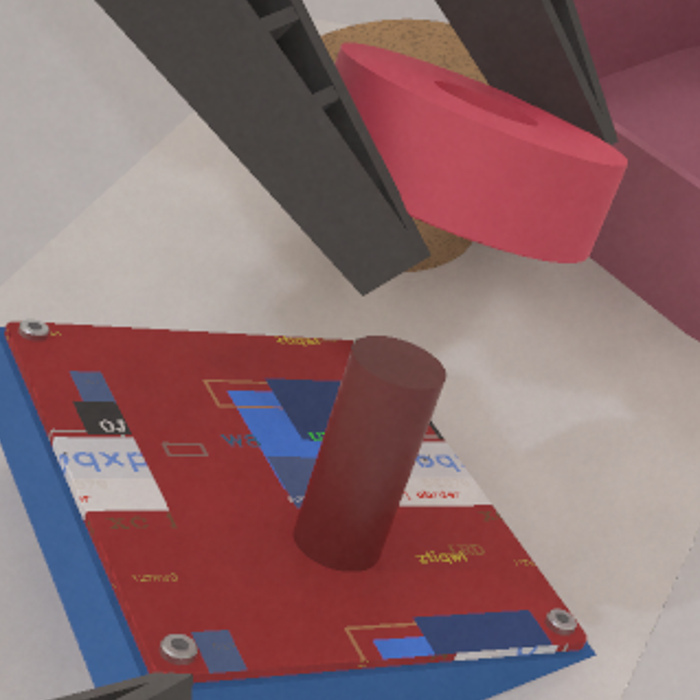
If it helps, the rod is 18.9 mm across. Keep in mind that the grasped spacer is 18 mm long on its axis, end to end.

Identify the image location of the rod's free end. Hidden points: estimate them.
[399, 361]
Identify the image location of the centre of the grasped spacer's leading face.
[450, 200]
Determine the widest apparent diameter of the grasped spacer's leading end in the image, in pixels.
300
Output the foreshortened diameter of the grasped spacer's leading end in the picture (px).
57
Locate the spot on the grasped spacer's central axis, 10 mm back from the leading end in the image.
[471, 145]
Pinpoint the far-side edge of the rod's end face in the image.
[406, 341]
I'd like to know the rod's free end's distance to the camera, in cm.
27.5 cm
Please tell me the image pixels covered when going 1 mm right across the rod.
5.3
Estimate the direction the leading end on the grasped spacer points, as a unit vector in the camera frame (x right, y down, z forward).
[-0.36, 0.84, 0.41]
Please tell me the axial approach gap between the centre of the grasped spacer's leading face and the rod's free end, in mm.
34
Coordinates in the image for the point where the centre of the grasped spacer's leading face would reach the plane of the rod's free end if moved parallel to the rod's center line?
[394, 363]
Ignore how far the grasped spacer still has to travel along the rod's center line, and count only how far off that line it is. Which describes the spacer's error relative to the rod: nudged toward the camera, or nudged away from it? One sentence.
It's nudged toward the camera.
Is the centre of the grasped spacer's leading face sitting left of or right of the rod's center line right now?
left
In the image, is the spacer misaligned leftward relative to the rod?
Yes
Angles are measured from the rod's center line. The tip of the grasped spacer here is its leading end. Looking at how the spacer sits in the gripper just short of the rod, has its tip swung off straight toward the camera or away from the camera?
Its tip has swung 10° toward the camera.
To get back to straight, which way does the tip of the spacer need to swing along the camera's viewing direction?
Away from the camera
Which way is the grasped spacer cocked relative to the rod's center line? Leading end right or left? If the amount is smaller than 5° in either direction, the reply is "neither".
neither
